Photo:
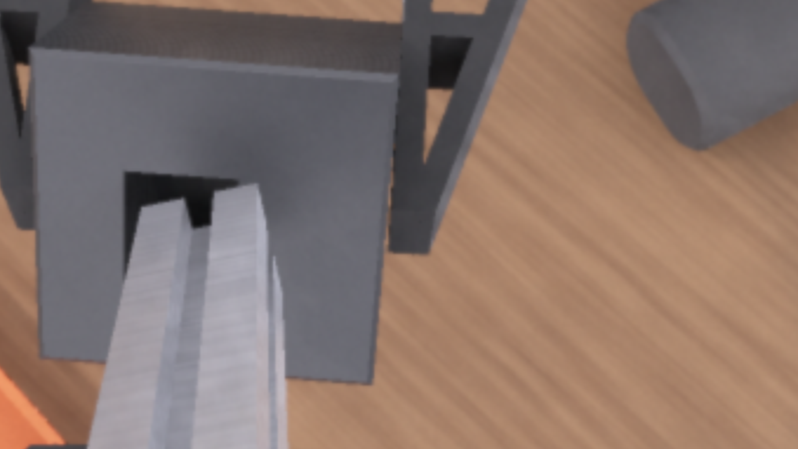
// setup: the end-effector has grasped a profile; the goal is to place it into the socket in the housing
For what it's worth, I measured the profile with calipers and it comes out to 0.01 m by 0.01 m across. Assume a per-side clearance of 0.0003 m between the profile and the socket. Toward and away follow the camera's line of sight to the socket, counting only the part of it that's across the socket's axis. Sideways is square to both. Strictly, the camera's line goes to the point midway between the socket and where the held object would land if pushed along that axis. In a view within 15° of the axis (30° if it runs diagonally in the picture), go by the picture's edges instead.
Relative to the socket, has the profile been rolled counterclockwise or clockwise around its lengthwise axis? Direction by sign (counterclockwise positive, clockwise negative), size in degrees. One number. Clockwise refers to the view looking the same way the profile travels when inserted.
15
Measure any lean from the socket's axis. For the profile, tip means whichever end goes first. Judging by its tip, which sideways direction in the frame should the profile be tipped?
Right
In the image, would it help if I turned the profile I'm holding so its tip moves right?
Yes
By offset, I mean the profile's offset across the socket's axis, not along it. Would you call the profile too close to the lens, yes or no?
Yes
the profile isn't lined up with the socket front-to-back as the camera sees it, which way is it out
forward, toward the camera
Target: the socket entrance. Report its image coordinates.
[180, 231]
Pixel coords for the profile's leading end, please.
[212, 250]
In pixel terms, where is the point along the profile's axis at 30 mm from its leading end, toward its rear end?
[200, 402]
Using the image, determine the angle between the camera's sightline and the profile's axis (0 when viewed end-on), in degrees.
20°
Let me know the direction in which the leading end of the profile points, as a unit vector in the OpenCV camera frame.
[-0.03, -0.48, 0.88]
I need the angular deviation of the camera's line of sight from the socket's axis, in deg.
20°
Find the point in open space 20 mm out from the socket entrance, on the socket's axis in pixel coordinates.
[143, 307]
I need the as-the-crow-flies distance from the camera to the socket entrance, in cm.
13.7 cm
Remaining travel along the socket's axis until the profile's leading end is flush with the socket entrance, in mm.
11 mm
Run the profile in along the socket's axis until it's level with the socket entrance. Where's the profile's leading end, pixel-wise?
[227, 213]
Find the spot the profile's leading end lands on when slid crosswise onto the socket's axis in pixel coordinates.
[162, 269]
